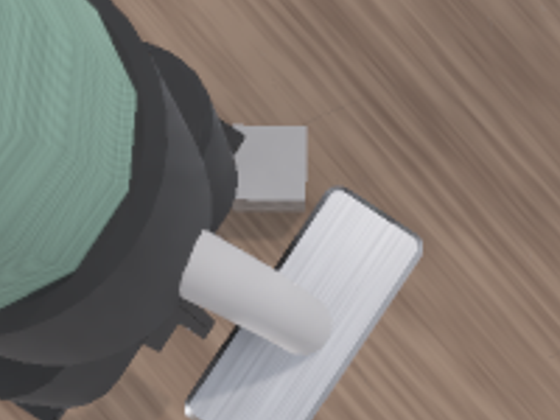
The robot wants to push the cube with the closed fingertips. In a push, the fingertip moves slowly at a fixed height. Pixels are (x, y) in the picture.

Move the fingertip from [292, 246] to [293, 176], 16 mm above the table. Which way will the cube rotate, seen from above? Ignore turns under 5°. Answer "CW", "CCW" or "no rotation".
CCW
